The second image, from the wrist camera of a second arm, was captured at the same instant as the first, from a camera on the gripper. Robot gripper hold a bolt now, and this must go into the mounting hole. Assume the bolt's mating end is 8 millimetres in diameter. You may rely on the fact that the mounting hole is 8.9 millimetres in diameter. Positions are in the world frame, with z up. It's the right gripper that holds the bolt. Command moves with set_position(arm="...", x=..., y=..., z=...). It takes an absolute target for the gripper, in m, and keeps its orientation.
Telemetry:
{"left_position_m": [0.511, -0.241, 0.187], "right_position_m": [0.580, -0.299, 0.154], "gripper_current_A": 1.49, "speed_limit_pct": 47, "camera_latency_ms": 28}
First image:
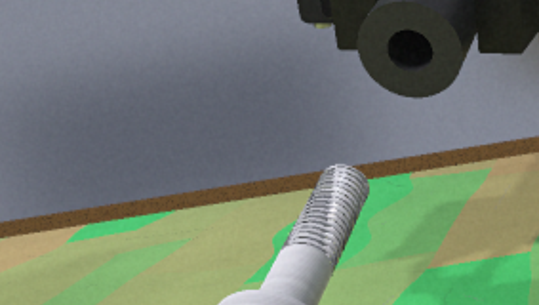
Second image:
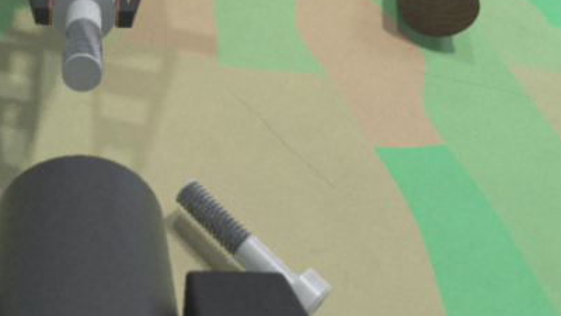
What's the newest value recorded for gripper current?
1.49 A
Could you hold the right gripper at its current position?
set_position(arm="right", x=0.580, y=-0.299, z=0.154)
